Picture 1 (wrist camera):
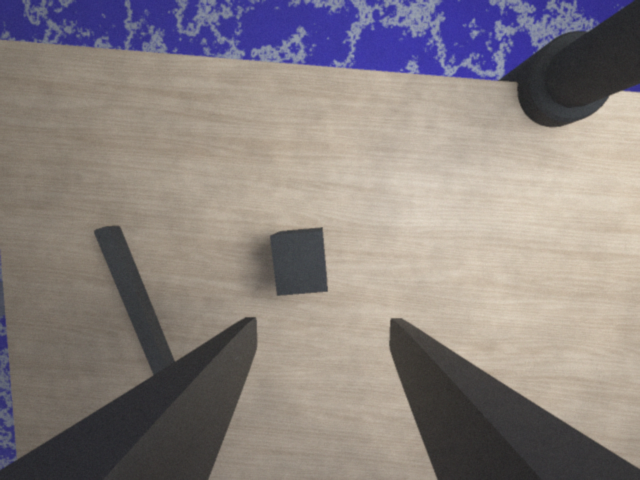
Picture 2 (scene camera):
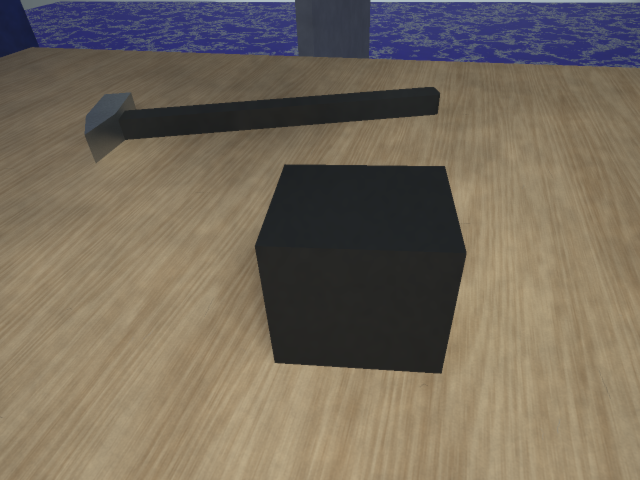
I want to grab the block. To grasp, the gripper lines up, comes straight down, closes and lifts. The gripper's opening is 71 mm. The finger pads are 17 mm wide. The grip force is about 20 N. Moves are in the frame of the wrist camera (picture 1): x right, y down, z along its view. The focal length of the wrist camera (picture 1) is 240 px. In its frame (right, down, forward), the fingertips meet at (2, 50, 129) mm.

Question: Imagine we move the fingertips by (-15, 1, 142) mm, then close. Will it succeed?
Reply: Yes

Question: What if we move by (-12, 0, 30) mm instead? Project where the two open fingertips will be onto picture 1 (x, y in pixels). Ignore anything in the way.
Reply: (251, 314) and (358, 315)

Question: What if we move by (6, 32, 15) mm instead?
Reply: (273, 375) and (392, 376)

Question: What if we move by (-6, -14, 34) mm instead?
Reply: (262, 292) and (366, 292)

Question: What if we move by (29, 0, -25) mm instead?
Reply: (308, 353) and (473, 355)
